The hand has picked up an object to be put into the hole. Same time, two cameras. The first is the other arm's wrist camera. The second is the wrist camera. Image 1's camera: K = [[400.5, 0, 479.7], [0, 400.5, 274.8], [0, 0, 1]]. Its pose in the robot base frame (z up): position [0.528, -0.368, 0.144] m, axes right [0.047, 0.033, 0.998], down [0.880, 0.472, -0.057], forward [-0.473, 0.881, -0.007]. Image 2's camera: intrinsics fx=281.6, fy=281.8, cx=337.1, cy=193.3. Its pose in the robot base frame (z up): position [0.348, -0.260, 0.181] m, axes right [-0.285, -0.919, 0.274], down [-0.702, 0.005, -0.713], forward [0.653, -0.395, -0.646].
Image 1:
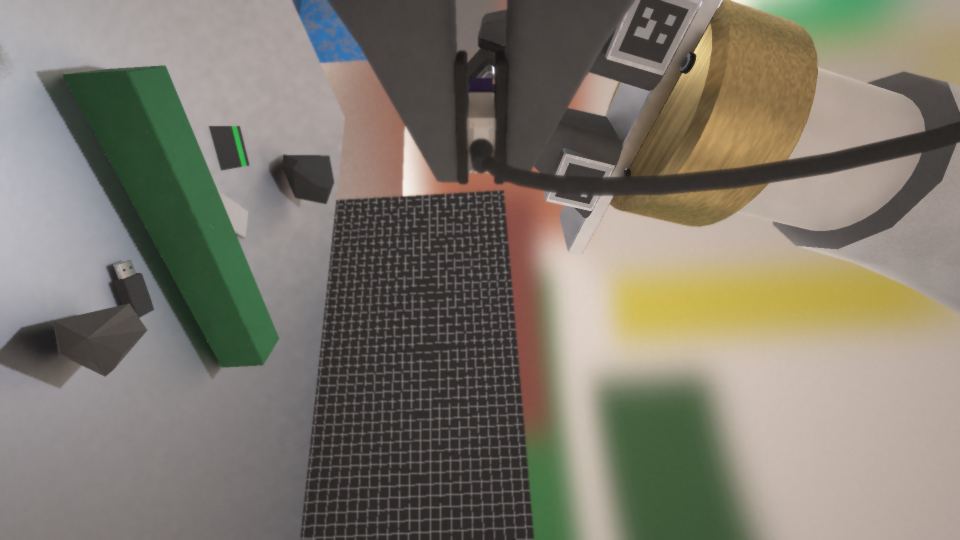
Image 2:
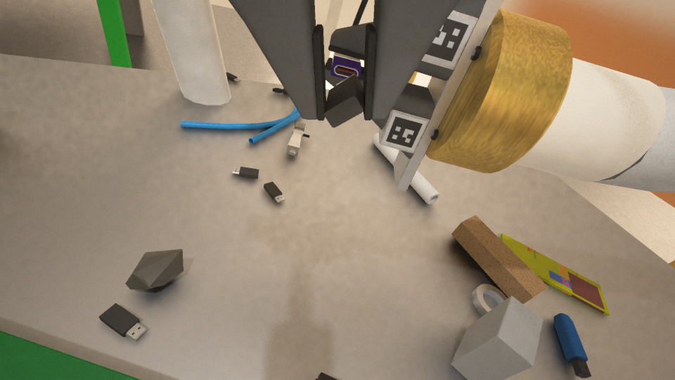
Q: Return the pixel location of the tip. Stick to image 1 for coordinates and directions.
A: [481, 85]
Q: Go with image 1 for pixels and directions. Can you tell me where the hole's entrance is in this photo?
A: [481, 103]
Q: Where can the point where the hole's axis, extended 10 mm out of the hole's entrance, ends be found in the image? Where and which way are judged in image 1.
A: [481, 88]
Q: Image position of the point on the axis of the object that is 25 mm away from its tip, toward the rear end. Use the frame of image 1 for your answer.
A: [481, 61]
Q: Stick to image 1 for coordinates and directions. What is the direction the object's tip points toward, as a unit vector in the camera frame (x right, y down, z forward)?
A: [0.00, 0.65, -0.76]
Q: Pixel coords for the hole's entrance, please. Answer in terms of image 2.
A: [346, 71]
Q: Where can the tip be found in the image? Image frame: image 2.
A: [346, 82]
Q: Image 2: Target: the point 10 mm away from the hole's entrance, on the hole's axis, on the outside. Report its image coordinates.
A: [346, 80]
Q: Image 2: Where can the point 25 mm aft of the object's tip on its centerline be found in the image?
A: [343, 111]
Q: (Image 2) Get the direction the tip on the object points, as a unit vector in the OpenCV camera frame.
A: [0.06, -0.63, 0.77]
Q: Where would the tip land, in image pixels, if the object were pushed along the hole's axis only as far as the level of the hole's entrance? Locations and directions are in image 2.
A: [346, 71]
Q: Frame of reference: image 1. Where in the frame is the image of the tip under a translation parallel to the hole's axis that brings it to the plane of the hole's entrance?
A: [481, 102]
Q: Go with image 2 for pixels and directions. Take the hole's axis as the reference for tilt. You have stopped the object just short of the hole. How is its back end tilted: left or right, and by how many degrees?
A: Left, 2°
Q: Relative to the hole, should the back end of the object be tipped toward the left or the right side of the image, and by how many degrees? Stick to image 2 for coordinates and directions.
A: Toward the right side, 2 degrees
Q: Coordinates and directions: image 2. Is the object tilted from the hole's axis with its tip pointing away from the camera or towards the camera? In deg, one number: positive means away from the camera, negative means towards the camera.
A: 1
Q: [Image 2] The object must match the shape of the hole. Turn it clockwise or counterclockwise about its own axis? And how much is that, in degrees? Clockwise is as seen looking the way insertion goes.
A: clockwise, 45°
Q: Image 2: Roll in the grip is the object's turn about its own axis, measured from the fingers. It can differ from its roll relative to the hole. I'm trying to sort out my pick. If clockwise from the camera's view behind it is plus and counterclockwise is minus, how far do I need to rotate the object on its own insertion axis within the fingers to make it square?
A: 31°
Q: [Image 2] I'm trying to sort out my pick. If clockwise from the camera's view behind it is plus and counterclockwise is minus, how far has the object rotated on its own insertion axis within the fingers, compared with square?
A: -31°
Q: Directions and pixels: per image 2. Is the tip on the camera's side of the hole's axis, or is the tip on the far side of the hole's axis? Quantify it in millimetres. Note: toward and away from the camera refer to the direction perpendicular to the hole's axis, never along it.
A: 0 mm
